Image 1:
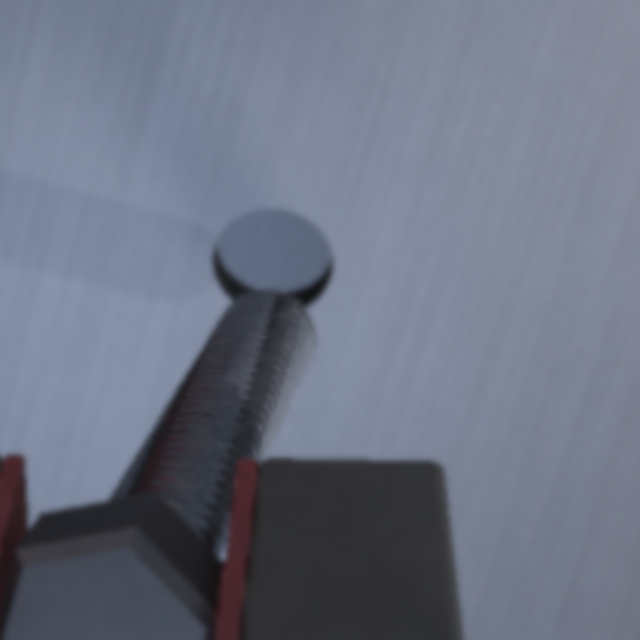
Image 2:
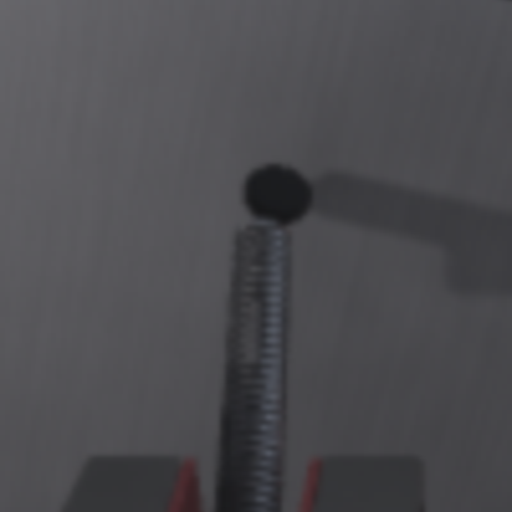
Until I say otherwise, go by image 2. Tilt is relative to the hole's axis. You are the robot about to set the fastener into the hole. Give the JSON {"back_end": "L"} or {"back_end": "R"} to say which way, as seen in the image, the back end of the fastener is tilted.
{"back_end": "R"}
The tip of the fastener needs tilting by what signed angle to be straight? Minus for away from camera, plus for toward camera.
-10°
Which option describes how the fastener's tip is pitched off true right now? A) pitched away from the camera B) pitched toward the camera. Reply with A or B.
B
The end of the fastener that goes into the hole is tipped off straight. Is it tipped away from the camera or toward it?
toward
